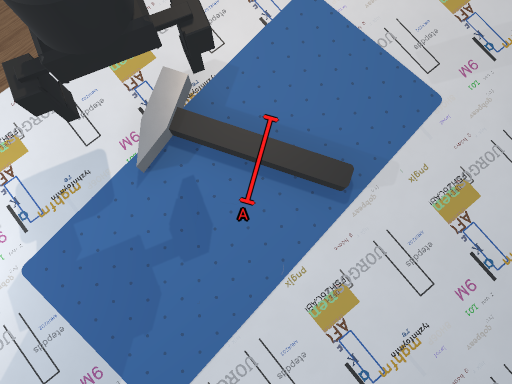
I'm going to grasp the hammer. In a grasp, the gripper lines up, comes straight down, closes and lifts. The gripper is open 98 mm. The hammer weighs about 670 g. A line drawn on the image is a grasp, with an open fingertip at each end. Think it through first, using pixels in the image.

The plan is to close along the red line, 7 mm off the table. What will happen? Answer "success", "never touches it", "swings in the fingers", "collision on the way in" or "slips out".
Open fingertips: (247, 201) and (270, 118)
Way in: clear.
The fingers overlap it by 15 mm from their tips.
Width at the pads: 29 mm
Once gripped, the pads press on it about 5° from head-on.
Weight: about 670 g
Center of mass: (173, 116), 105 mm horizontally from the middle of where it's gripped
That's more twist than the pads can resist.
Answer: swings in the fingers
